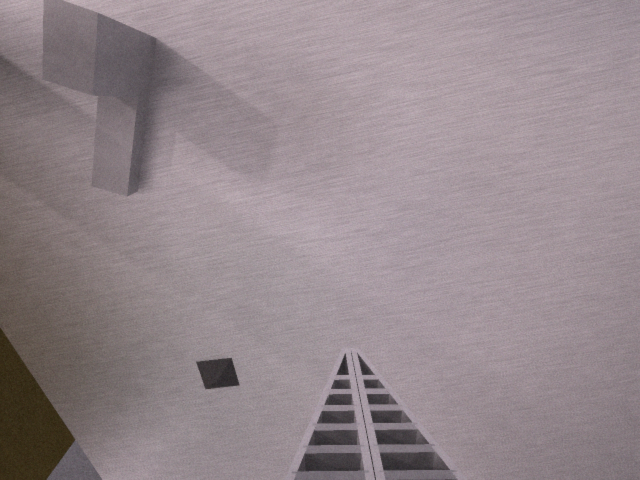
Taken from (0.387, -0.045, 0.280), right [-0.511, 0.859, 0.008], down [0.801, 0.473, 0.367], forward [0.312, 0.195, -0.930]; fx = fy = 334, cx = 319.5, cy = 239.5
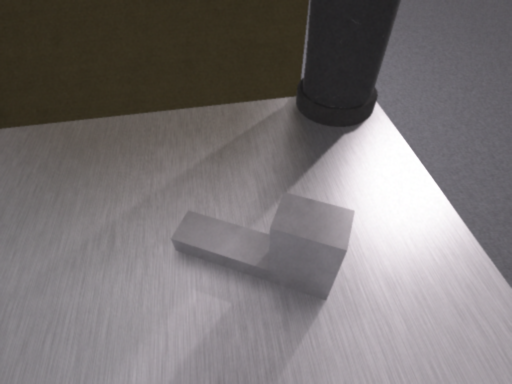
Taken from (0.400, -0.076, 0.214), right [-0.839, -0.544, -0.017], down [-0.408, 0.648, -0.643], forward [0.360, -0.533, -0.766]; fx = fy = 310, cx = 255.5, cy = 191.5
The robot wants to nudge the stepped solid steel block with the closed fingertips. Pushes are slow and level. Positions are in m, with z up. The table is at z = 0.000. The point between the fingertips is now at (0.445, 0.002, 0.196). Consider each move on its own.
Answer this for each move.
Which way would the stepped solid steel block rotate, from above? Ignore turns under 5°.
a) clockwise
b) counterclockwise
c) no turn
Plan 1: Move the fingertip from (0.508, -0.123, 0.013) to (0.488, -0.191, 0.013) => a
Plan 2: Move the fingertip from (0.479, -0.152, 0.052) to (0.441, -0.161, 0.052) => b
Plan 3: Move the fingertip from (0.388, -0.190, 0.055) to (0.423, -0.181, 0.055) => c
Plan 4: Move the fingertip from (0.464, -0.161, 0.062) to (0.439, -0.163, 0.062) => b
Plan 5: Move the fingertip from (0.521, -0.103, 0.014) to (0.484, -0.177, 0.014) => a
